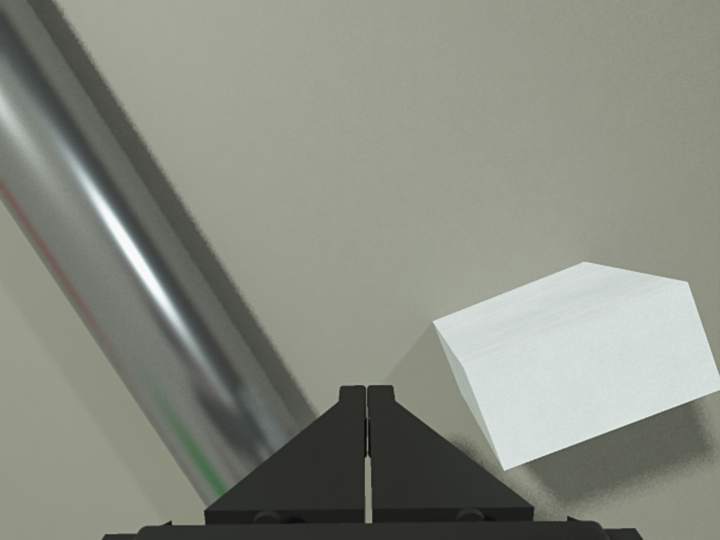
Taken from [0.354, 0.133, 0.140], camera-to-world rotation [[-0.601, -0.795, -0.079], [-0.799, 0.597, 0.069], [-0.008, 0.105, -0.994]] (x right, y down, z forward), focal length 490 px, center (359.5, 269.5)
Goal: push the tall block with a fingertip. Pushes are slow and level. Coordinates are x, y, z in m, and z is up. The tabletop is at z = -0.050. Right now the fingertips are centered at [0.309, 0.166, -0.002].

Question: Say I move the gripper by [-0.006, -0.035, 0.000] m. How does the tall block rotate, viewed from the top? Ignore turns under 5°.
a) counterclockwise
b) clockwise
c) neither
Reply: b
